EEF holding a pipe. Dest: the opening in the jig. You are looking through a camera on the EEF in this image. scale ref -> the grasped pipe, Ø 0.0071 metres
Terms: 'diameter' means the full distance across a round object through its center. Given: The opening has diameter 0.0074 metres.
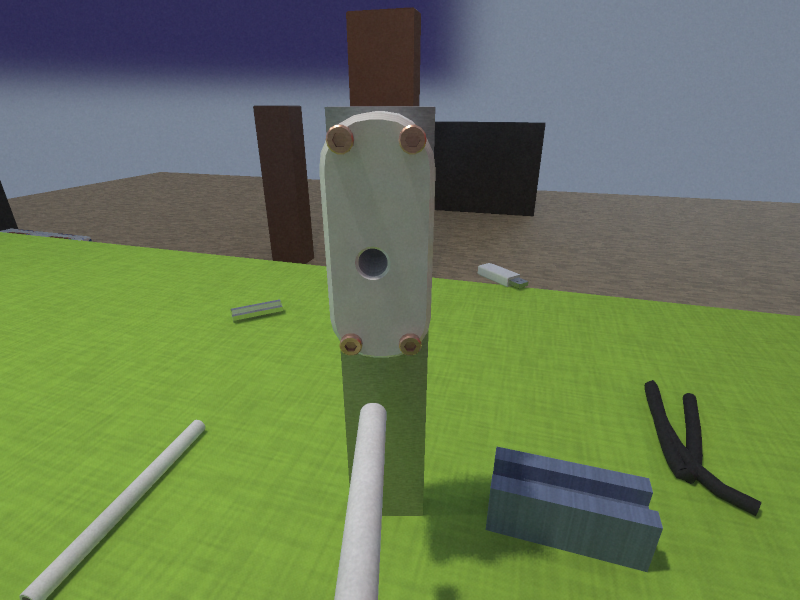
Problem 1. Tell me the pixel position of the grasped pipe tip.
(373, 413)
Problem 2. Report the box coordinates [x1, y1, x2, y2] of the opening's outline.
[358, 249, 387, 277]
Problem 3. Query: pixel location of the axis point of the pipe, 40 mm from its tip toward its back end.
(360, 548)
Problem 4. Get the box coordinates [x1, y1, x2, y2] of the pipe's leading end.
[360, 402, 386, 424]
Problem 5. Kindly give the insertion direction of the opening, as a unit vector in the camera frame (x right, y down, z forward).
[0.00, -0.41, 0.91]
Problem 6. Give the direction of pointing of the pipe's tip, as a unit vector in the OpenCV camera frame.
[0.00, -0.37, 0.93]
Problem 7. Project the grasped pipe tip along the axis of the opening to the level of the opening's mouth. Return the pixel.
(375, 393)
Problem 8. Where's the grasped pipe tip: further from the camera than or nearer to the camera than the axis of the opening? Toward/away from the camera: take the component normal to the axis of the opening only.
further
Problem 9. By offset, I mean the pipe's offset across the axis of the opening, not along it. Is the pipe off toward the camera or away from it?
away
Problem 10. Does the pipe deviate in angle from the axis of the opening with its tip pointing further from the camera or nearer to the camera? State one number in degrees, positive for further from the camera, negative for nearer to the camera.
2
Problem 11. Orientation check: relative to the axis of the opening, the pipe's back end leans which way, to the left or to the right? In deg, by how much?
0°
